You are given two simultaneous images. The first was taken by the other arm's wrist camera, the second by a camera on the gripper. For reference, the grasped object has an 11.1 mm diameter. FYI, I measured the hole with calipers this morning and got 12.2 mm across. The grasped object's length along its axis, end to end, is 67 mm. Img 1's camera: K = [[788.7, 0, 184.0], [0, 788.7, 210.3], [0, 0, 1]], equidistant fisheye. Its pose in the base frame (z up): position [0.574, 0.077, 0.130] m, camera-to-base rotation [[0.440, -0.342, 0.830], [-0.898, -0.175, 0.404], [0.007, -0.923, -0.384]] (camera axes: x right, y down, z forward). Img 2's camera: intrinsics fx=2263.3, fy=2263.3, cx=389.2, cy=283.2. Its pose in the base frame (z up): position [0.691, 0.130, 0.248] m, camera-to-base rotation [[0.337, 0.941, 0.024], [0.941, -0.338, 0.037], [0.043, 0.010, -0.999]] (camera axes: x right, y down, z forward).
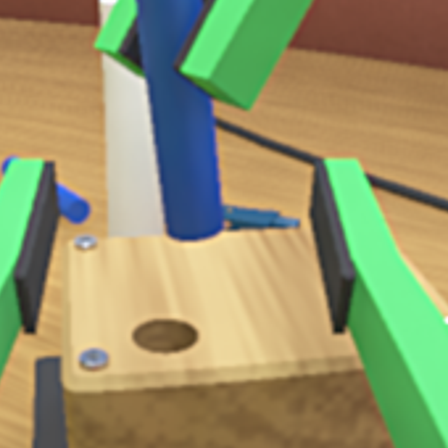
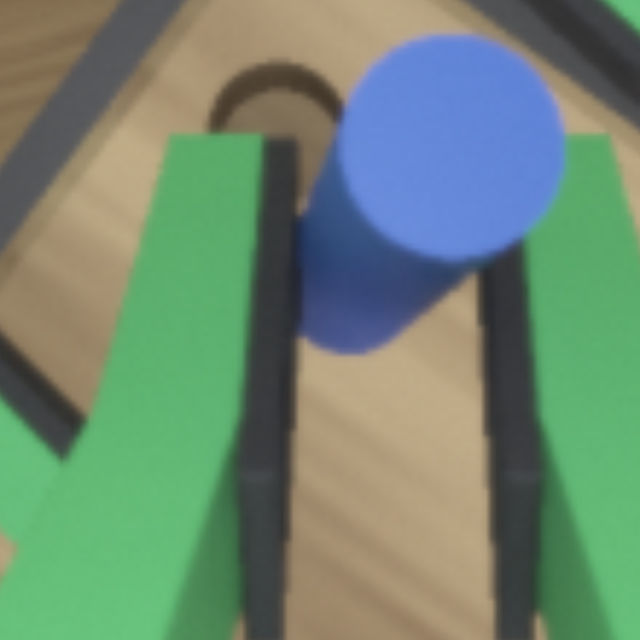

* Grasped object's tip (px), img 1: [194, 228]
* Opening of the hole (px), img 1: [165, 335]
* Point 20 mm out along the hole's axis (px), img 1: [165, 233]
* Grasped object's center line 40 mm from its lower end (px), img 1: [170, 14]
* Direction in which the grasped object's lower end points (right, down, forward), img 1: [0.11, 0.90, 0.42]
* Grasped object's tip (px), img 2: [348, 284]
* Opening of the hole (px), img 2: [278, 133]
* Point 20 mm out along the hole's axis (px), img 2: [276, 118]
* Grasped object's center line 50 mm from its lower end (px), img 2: [416, 195]
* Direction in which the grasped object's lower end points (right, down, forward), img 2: [-0.09, 0.10, 0.99]
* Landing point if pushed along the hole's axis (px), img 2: [344, 282]
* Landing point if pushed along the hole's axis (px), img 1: [193, 300]
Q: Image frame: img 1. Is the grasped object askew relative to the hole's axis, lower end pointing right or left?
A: Right
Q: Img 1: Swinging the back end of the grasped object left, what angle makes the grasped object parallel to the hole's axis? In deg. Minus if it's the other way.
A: -7
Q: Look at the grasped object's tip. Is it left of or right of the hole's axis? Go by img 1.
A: Right
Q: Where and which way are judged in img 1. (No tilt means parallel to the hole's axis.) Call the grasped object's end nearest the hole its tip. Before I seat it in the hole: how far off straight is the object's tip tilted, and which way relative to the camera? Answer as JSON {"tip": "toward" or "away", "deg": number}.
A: {"tip": "away", "deg": 2}
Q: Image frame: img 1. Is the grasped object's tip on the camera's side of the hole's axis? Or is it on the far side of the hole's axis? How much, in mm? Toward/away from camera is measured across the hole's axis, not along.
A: Far side, 12.9 mm
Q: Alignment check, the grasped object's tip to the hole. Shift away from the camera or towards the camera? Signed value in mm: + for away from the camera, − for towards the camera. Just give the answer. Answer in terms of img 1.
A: -12.9
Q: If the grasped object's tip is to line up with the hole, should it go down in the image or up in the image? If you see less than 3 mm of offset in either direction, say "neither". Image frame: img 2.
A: Up
